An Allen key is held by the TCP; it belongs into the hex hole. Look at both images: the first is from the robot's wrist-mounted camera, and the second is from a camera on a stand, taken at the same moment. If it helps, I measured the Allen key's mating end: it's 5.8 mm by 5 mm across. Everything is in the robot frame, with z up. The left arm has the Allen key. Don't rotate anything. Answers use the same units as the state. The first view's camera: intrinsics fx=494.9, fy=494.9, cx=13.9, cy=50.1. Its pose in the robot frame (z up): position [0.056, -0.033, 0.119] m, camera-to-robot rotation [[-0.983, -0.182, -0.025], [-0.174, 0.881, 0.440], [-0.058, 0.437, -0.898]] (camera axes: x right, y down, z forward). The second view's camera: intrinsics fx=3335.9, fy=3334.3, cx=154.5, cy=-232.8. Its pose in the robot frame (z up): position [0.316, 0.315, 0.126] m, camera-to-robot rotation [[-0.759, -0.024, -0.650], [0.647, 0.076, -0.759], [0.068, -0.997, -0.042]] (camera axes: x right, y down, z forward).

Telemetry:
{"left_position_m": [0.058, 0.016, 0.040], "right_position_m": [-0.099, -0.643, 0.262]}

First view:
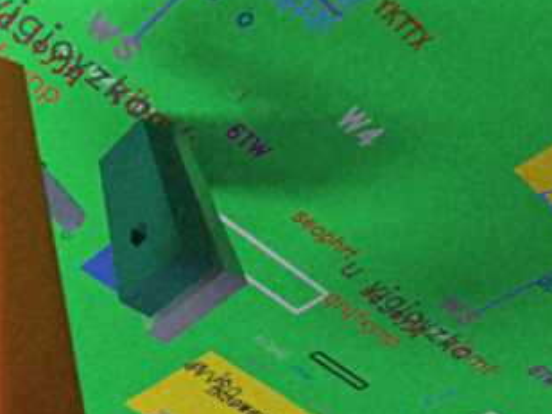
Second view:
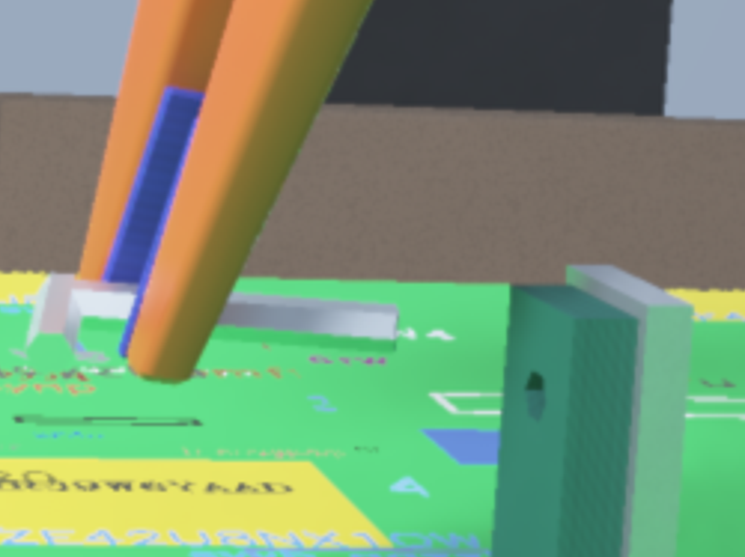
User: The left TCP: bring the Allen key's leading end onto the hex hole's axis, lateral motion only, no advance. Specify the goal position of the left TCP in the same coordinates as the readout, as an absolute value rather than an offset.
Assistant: [0.058, 0.016, 0.032]
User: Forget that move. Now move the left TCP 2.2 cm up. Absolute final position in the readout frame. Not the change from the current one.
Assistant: [0.058, 0.016, 0.062]
